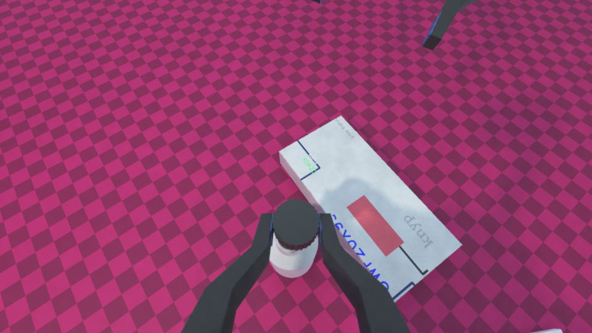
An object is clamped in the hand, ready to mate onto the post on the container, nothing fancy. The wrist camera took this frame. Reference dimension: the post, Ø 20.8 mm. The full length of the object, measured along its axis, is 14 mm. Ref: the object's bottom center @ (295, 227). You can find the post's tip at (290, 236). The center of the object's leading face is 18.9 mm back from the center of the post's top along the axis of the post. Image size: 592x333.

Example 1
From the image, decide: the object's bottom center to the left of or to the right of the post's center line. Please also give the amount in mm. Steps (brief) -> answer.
Bottom at (295, 227), post at (290, 236)
Gap along the axis ≈ 18.9 mm
Pushed straight on, it lands at (295, 235)
Its miss has a component of 5.4 px to the right
Scale that way ≈ 1.57 px/mm
Offset = 5.4 / 1.57 = 3.4 mm
Answer: Right, 3.4 mm

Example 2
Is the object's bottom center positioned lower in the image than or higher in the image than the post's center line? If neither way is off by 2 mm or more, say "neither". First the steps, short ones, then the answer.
Bottom at (295, 227), post at (290, 236)
Gap along the axis ≈ 18.9 mm
Pushed straight on, it lands at (295, 235)
Its miss has a component of 0.6 px toward the top of the picture
Scale that way ≈ 1.57 px/mm
Offset = 0.6 / 1.57 = 0.4 mm
Answer: neither
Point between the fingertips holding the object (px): (296, 221)
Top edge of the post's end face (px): (290, 220)
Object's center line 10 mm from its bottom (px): (295, 223)
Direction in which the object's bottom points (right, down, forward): [0.00, 0.46, 0.89]
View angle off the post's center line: 13 degrees
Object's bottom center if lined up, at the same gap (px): (290, 228)
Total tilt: 0 degrees
